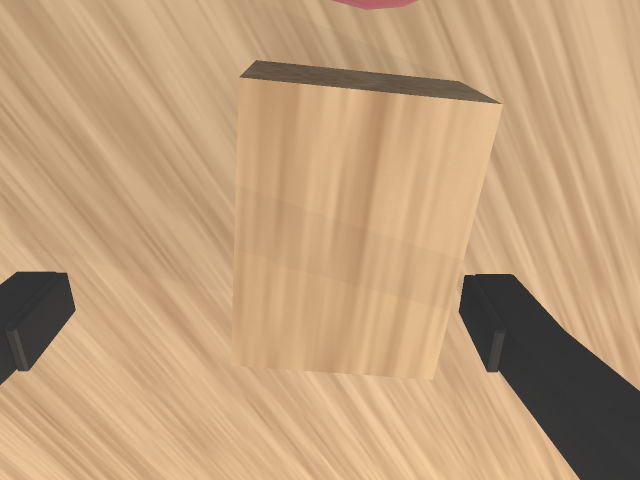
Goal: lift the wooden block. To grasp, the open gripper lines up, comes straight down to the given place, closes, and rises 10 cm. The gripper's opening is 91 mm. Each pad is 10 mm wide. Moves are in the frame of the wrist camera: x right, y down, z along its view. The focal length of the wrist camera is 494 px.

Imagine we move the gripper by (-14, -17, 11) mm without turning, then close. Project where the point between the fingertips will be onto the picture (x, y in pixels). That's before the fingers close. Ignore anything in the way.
(217, 220)

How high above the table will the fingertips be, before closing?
14 mm

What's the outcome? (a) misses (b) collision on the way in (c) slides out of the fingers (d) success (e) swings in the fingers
b

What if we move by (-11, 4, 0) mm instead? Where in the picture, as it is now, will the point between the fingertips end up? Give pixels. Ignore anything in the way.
(219, 310)

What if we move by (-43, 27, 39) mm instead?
(146, 363)

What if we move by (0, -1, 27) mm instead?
(277, 279)

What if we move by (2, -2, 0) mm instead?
(276, 283)

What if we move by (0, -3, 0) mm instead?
(269, 278)
